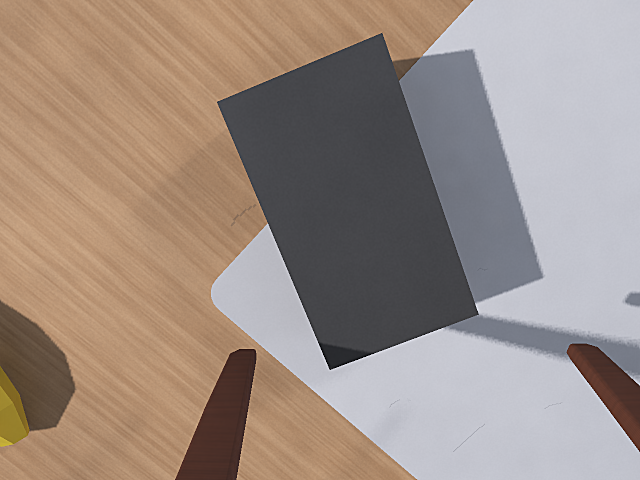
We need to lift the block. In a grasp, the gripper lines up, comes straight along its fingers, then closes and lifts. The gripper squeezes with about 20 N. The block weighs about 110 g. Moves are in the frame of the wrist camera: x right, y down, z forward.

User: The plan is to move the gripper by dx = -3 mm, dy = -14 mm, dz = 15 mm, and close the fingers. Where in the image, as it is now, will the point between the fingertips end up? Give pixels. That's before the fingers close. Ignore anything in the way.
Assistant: [392, 294]

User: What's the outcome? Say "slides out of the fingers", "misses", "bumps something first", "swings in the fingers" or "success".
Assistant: success
